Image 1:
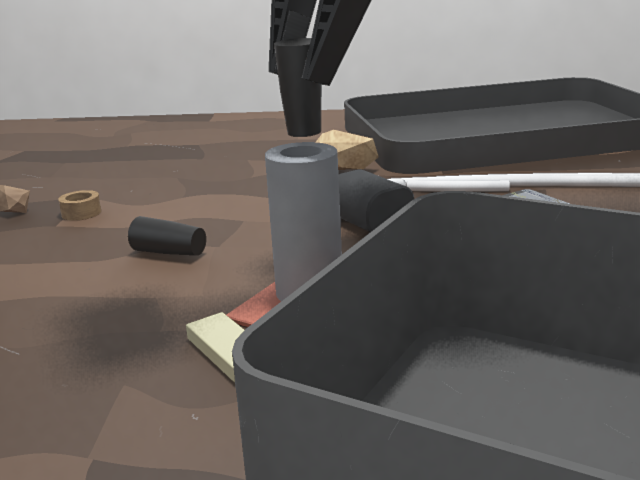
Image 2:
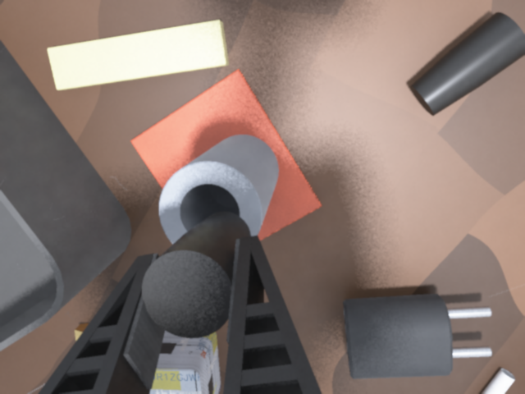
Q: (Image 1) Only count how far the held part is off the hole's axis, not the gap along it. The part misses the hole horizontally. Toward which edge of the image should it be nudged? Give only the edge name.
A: left

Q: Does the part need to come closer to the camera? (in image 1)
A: Yes.
